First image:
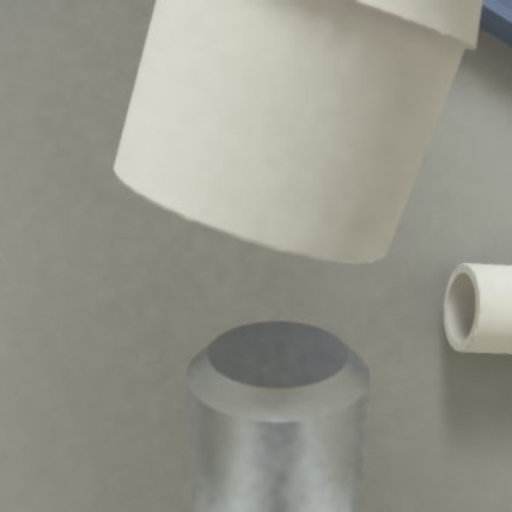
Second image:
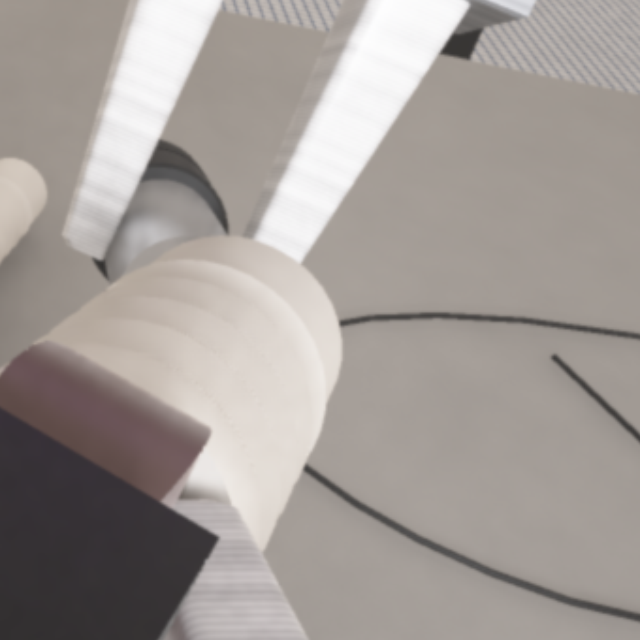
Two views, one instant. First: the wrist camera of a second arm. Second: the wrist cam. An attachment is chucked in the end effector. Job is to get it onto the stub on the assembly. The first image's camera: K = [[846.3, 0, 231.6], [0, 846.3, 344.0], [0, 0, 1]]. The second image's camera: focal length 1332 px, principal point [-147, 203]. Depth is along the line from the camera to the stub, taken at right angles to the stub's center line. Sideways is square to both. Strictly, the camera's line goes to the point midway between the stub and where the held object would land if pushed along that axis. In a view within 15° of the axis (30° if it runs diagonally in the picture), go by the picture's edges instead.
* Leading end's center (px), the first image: [251, 209]
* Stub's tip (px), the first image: [277, 352]
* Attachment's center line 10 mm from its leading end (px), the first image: [290, 84]
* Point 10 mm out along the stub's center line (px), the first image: [278, 246]
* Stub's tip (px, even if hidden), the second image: [188, 309]
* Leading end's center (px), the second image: [229, 340]
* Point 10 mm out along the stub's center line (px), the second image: [198, 333]
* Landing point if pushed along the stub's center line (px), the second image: [212, 305]
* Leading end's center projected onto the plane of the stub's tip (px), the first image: [252, 360]
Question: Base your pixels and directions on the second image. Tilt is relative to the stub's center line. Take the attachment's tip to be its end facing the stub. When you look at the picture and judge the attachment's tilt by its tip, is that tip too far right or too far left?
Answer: The tip is too far right.
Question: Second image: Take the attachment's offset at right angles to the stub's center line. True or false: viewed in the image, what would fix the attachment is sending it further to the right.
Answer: False
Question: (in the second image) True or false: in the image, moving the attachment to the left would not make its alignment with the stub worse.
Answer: True
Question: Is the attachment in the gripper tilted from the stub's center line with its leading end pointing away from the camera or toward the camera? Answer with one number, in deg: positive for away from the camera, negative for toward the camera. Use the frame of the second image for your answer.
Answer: 9
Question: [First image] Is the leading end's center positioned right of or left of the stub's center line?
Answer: Left
